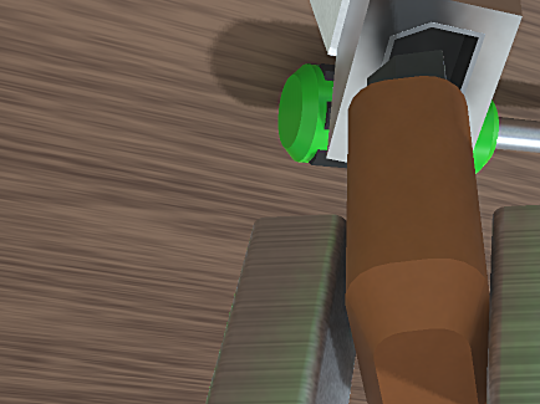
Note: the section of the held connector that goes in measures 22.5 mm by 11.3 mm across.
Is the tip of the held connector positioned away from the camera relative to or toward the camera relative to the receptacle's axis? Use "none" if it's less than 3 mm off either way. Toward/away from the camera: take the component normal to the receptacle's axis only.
none
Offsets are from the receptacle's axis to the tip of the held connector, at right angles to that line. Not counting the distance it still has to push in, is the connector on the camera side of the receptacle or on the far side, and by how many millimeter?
On the far side, 0.8 mm.
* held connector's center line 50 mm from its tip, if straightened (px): [410, 376]
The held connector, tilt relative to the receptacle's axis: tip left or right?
left
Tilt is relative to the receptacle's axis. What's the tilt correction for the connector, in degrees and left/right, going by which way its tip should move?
2.2° right
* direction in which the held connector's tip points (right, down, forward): [-0.05, -0.60, 0.79]
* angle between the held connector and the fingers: 6.2°
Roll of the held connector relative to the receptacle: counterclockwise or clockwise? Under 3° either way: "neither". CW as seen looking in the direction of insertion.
counterclockwise
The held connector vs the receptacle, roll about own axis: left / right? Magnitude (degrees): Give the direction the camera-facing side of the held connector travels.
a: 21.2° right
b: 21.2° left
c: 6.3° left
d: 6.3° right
b
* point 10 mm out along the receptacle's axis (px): [420, 130]
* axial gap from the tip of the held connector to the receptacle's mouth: 5.2 mm
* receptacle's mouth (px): [420, 90]
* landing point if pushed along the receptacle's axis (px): [412, 94]
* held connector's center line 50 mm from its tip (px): [427, 374]
